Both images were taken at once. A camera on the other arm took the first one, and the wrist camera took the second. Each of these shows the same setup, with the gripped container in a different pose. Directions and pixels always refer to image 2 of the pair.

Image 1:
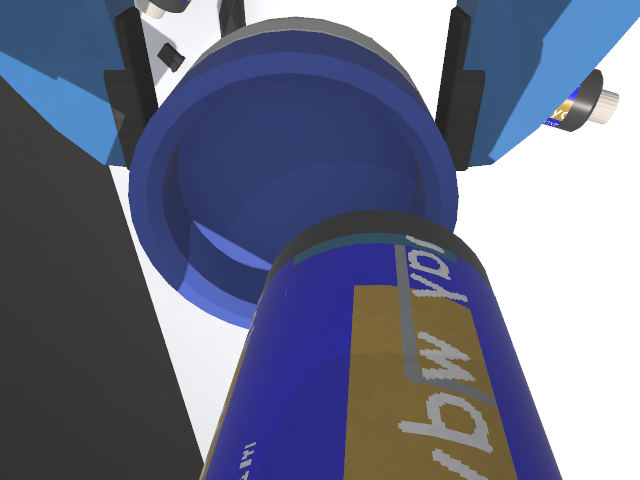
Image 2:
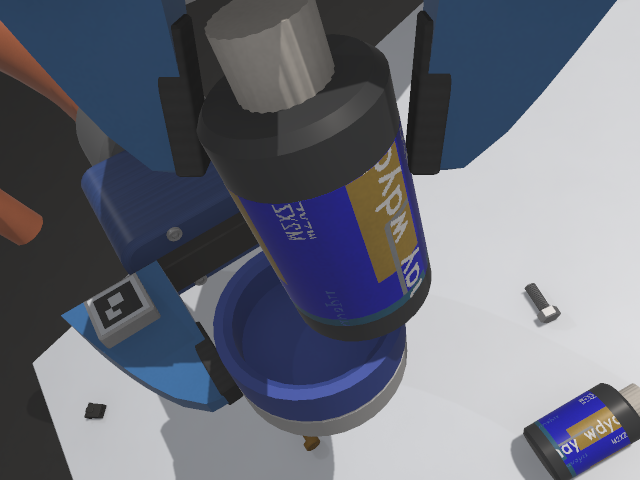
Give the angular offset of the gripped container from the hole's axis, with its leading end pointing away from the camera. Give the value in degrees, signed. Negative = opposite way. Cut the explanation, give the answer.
-2
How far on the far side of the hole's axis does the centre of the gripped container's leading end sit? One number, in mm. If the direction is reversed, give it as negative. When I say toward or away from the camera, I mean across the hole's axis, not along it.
-4
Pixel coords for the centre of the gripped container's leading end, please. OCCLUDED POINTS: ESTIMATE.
(362, 284)

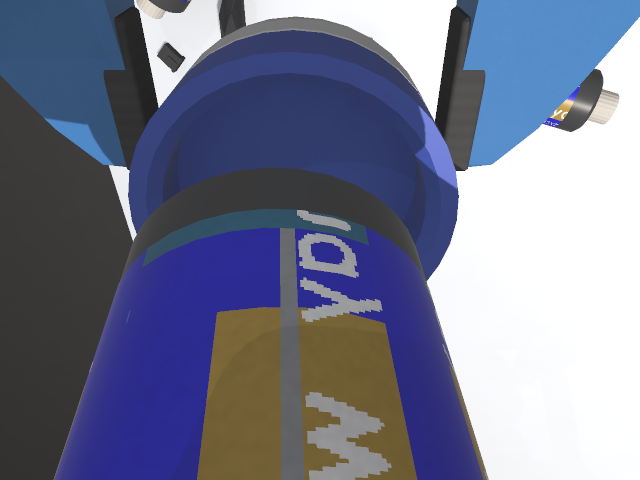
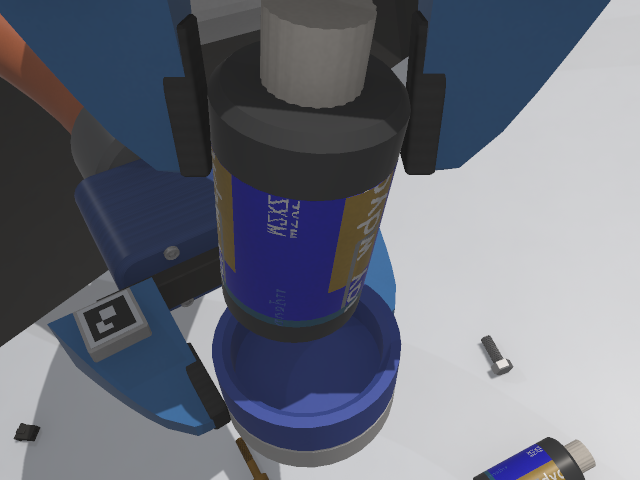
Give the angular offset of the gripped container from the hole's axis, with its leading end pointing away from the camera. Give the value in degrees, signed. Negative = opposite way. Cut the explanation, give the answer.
4
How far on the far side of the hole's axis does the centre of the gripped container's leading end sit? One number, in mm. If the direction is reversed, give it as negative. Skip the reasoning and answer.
3
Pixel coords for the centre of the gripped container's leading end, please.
(291, 287)

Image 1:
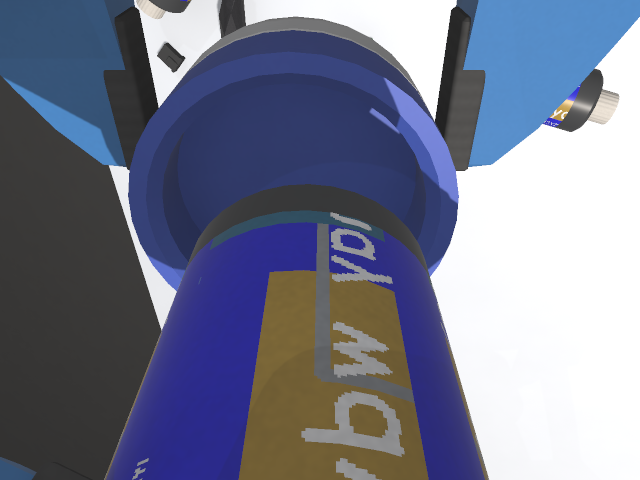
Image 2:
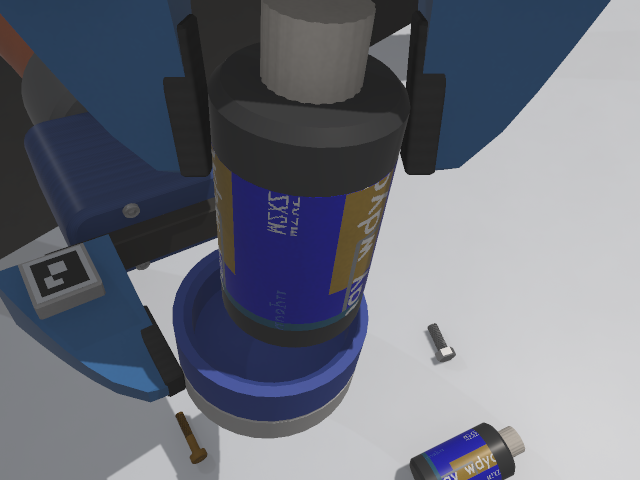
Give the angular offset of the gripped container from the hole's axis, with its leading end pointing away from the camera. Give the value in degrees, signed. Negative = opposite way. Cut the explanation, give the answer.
0
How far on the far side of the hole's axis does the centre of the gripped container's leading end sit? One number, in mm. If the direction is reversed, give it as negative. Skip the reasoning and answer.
-2
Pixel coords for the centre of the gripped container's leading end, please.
(292, 292)

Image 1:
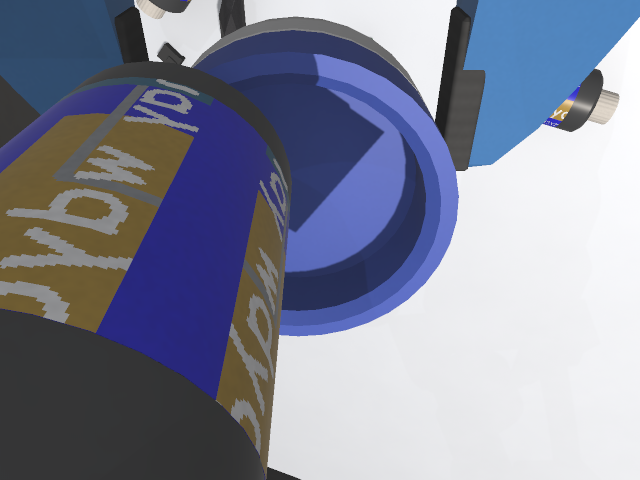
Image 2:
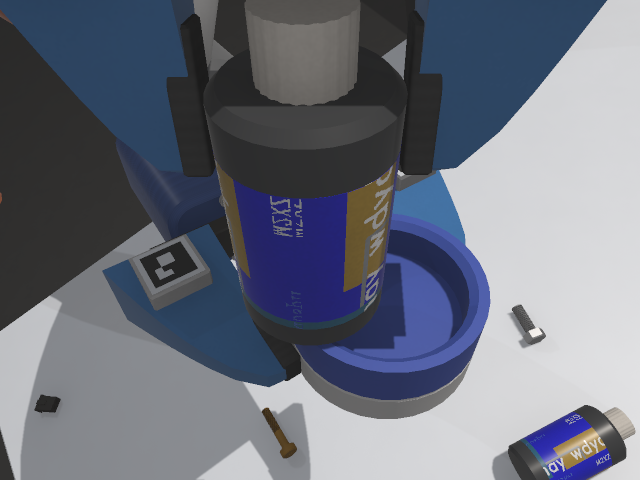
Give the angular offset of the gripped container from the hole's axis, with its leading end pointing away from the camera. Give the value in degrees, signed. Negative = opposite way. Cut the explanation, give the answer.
1
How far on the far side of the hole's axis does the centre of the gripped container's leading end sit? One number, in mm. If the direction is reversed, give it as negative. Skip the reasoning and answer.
-4
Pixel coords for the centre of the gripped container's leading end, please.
(312, 290)

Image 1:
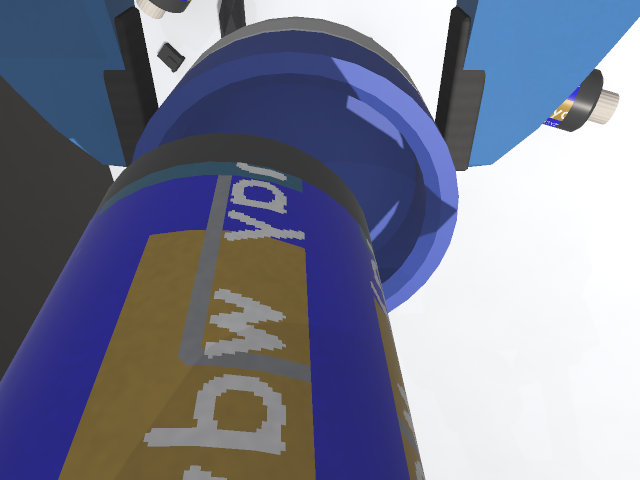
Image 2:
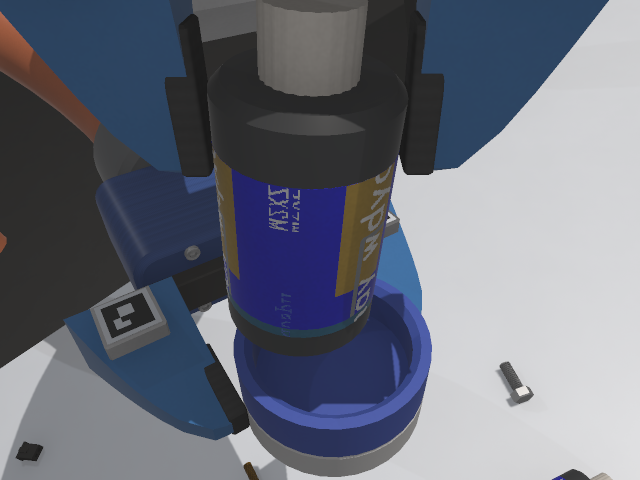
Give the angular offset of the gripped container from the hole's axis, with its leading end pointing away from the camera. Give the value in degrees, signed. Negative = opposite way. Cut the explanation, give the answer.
1
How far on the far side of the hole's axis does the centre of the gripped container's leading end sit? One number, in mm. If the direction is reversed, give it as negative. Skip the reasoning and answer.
0
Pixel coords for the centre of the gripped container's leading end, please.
(300, 303)

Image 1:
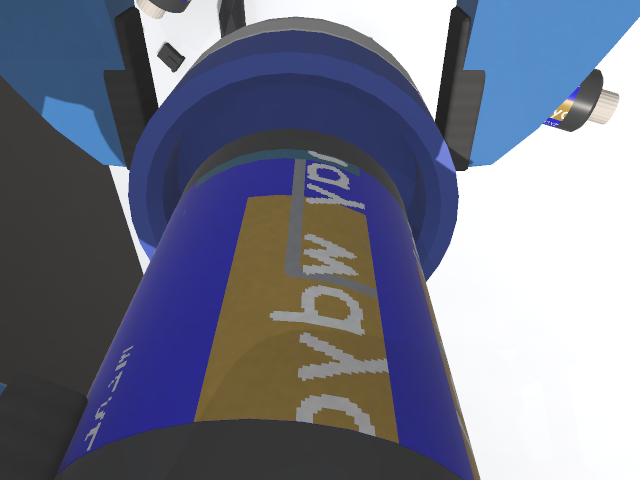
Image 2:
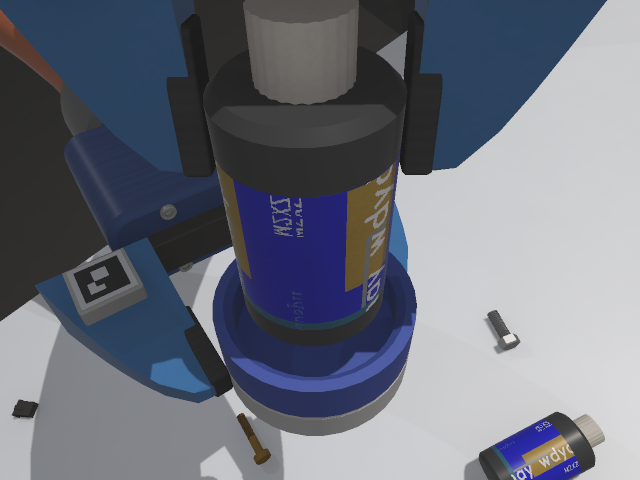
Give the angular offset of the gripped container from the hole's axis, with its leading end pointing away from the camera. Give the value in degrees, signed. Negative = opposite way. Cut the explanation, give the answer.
0
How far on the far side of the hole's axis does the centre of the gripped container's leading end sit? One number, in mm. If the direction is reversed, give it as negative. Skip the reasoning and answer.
0
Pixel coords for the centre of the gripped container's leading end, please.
(314, 291)
